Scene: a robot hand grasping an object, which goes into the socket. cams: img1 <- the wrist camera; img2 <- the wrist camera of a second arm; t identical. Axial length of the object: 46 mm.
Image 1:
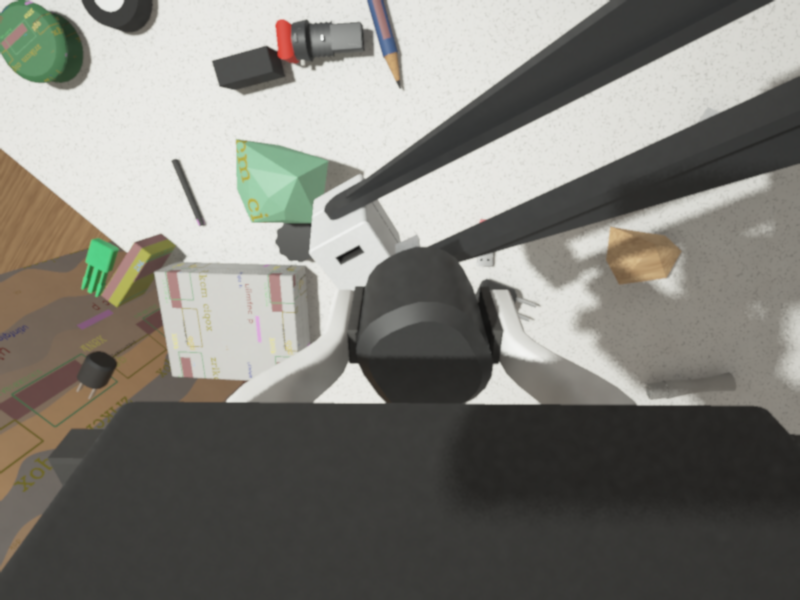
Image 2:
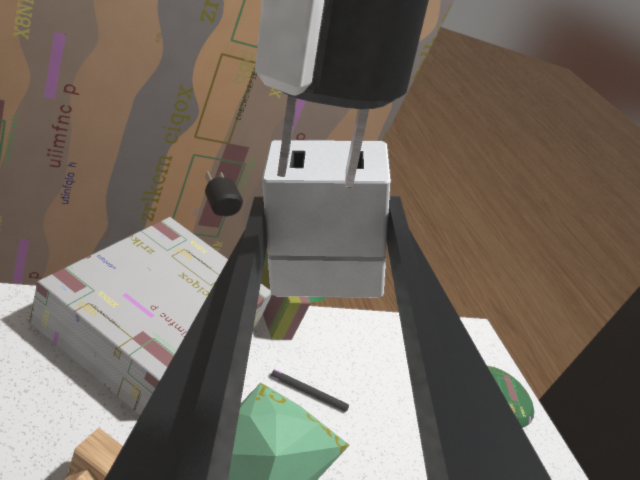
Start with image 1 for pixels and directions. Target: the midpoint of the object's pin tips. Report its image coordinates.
(418, 260)

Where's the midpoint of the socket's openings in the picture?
(361, 271)

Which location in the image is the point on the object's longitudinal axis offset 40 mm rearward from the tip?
(424, 350)

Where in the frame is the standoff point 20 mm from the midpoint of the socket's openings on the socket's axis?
(364, 316)

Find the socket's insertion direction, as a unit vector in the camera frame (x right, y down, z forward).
[-0.09, -0.62, 0.78]

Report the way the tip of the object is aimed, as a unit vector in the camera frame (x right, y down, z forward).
[0.02, -0.52, 0.86]

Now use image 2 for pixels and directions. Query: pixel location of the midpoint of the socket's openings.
(327, 159)

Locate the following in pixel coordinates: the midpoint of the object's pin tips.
(315, 175)

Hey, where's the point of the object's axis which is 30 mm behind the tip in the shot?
(343, 15)

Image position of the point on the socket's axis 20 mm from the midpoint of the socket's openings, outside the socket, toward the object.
(326, 70)

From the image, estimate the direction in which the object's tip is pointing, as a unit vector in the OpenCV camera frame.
[-0.16, 0.83, 0.54]

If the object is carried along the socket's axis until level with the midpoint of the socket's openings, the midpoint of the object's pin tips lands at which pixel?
(316, 200)

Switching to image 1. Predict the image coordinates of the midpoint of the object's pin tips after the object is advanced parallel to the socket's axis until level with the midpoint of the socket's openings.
(415, 249)

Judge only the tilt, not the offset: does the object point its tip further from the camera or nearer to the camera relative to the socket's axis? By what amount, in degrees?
further, 8°

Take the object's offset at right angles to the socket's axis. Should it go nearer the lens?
No

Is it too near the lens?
Yes

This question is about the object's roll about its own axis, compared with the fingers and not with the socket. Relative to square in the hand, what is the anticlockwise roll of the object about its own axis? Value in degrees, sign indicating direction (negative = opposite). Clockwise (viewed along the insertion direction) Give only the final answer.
28

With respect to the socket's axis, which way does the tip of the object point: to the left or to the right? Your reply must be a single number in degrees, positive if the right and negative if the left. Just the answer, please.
5

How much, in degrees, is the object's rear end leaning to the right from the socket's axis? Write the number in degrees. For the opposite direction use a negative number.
-5

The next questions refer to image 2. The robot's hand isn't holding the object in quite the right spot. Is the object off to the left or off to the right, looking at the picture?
It's off to the left.

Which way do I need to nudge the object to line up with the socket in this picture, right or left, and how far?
Right, 2.3 mm
